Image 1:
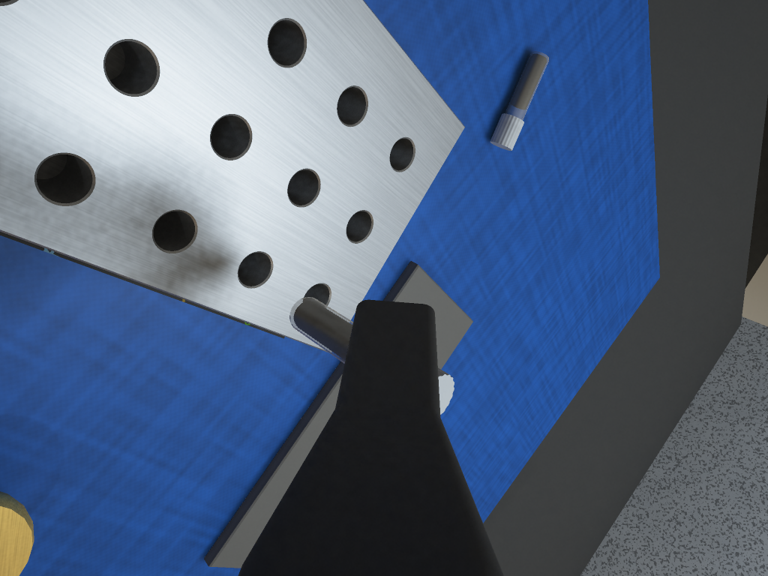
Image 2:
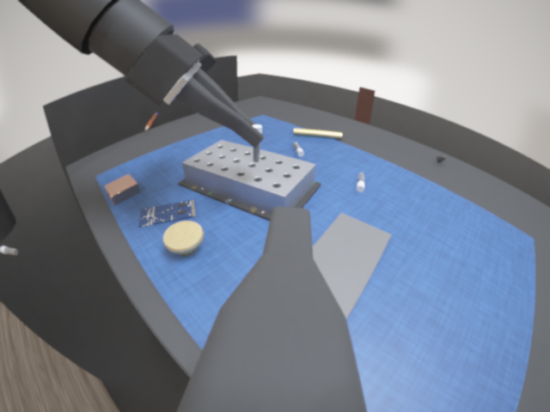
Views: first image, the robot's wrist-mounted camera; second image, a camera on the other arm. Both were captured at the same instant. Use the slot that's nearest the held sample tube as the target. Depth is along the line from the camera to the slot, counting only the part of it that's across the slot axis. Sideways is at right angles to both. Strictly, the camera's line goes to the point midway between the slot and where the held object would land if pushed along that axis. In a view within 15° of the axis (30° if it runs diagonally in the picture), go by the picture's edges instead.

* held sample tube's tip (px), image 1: (303, 312)
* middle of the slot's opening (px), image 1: (255, 270)
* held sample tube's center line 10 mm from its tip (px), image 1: (331, 330)
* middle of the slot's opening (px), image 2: (257, 179)
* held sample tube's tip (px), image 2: (256, 161)
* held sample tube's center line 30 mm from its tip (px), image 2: (256, 135)
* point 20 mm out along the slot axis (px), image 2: (257, 163)
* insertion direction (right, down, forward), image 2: [-0.04, 0.78, 0.62]
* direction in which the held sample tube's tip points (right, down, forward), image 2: [-0.07, 0.80, 0.60]
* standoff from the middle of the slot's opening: 22.9 mm
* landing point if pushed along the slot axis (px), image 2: (256, 179)
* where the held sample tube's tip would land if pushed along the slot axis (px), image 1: (251, 273)
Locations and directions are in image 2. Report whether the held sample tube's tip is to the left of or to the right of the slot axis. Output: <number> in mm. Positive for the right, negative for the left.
-1.2
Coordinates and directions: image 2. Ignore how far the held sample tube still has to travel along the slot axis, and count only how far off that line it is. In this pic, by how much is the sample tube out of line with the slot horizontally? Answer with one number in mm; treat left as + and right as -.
+1.2 mm
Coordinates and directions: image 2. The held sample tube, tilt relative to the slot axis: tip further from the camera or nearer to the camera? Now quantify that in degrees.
nearer, 1 degree
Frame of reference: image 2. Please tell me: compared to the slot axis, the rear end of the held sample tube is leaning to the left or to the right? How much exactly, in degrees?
right, 2 degrees
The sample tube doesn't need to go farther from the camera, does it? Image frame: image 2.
Yes, it does.
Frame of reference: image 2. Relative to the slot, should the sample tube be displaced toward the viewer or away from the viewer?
Away from the viewer
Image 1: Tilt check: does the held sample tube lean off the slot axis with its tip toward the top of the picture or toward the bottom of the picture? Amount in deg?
down, 2 degrees
